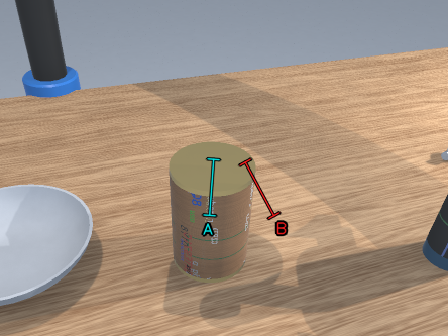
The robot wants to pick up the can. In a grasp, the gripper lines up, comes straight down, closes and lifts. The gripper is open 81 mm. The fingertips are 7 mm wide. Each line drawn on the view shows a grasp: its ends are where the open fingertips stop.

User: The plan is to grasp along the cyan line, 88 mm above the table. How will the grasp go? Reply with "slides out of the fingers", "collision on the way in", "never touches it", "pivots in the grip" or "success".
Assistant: success
